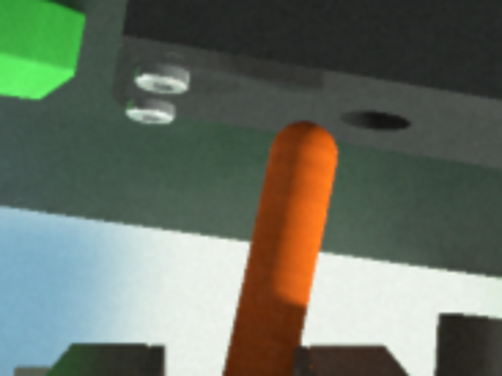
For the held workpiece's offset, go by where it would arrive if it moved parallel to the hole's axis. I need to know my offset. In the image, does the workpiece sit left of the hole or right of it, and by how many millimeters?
Left of it, 7.7 mm
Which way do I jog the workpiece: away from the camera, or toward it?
away
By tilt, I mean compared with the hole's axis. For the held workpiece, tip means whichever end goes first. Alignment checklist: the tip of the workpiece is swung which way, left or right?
right
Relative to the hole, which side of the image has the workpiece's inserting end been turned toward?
Right
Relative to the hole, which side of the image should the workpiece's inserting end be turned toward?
Left
